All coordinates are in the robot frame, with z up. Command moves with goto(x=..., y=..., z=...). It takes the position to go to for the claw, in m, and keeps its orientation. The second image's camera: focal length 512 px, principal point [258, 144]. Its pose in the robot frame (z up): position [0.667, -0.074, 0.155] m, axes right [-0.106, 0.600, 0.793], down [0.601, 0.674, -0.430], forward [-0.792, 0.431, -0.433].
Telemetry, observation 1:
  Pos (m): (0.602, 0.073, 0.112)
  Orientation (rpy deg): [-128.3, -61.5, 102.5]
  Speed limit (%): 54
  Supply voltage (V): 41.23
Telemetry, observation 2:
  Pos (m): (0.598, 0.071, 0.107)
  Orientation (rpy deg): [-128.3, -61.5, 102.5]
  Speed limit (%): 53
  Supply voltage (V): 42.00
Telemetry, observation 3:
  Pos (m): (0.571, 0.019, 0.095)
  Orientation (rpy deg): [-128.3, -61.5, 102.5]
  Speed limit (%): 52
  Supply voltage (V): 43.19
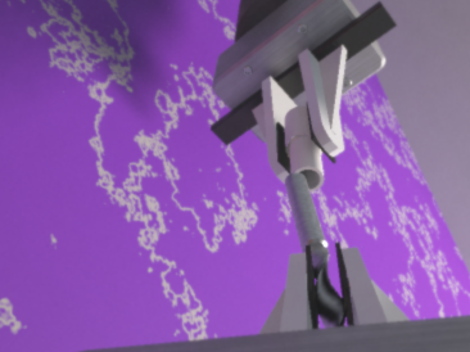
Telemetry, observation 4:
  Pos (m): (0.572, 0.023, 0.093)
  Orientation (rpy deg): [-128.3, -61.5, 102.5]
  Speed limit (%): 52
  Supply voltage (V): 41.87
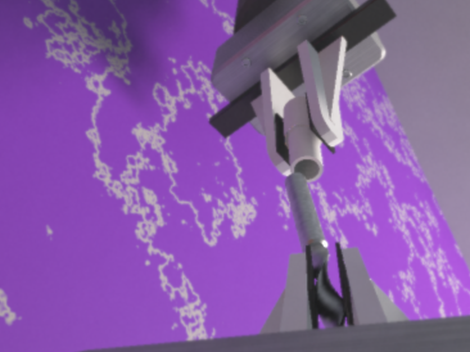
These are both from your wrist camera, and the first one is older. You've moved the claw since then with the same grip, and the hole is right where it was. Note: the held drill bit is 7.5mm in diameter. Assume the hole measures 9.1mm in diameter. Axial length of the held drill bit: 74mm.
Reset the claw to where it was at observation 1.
goto(x=0.602, y=0.073, z=0.112)
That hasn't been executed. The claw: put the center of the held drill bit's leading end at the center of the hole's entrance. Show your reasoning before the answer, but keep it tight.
Now at (0.572, 0.023, 0.093)
Move by (-0.005, 0.002, 0.004)
x: 0.572 - 0.005 = 0.567
y: 0.023 + 0.002 = 0.025
z: 0.093 + 0.004 = 0.097
Answer: goto(x=0.567, y=0.025, z=0.097)
